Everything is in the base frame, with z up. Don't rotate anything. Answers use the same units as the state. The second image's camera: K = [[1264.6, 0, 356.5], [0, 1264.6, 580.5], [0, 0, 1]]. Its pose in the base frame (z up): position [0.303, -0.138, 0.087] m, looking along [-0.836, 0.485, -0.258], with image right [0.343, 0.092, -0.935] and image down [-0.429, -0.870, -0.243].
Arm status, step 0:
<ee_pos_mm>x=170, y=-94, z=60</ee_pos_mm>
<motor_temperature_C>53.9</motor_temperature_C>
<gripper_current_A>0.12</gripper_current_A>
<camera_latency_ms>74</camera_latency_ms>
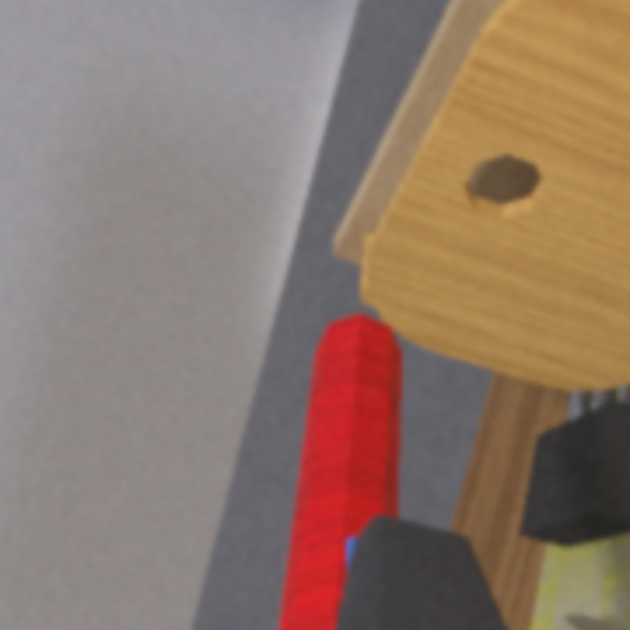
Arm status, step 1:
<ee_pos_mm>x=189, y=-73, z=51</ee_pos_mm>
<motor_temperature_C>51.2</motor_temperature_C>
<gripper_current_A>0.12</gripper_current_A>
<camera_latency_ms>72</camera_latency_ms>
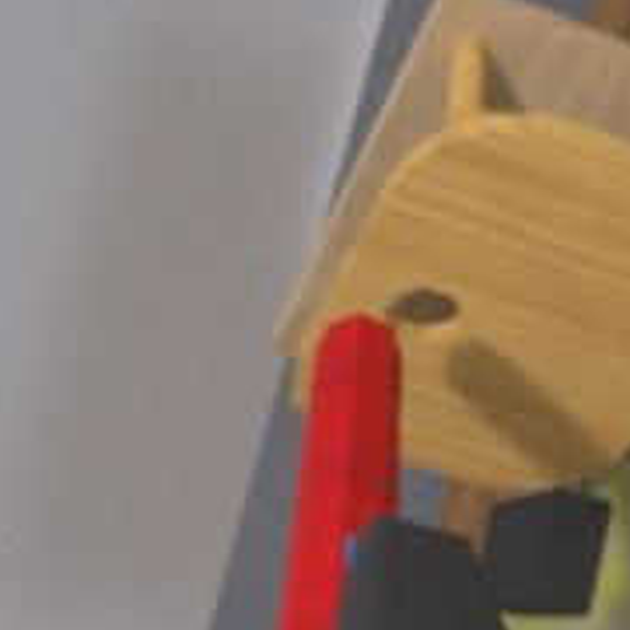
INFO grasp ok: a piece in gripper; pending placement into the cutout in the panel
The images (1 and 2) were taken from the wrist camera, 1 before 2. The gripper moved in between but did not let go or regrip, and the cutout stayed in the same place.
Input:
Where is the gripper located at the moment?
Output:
x=189, y=-73, z=51
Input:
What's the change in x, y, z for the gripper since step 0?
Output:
x=19, y=21, z=-9
